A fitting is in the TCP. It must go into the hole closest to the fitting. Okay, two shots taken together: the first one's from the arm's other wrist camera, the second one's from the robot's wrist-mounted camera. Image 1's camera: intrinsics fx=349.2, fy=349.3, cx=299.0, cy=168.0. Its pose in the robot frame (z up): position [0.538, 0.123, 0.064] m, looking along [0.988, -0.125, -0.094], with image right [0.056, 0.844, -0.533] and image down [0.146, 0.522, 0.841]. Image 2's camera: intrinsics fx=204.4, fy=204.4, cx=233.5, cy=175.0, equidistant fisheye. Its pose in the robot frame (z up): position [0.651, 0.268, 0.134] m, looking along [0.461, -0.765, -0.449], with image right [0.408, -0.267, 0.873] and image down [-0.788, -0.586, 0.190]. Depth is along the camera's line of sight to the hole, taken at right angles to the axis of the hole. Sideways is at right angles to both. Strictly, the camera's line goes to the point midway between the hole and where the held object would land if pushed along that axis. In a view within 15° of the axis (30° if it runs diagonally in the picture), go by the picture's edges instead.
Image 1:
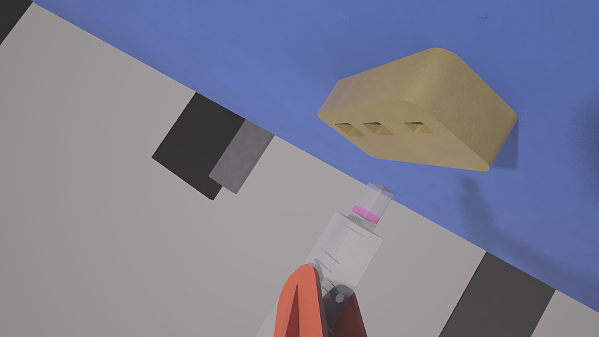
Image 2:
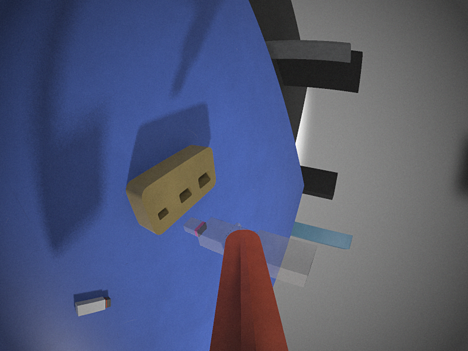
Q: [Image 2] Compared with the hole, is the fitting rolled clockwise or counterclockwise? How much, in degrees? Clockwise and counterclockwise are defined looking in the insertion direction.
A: 0 degrees
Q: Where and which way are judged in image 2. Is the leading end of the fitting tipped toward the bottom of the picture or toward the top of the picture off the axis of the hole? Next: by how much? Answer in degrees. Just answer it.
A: 0 degrees
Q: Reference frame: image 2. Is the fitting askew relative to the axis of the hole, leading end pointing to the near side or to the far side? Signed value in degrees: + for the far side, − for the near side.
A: 0
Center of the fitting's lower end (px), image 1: [381, 187]
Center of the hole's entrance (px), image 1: [418, 128]
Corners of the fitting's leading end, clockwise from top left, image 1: [368, 181], [382, 185], [395, 194], [380, 189]
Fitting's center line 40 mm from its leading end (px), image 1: [328, 275]
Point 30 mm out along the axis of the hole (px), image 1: [380, 191]
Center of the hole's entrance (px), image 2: [163, 213]
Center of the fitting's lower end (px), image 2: [188, 223]
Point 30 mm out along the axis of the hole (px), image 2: [189, 224]
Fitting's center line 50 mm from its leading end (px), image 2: [245, 245]
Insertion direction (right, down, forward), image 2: [-0.87, -0.19, 0.45]
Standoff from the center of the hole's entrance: 28.5 mm
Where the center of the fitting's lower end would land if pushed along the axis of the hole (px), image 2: [163, 213]
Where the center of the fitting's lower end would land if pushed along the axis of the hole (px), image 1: [417, 127]
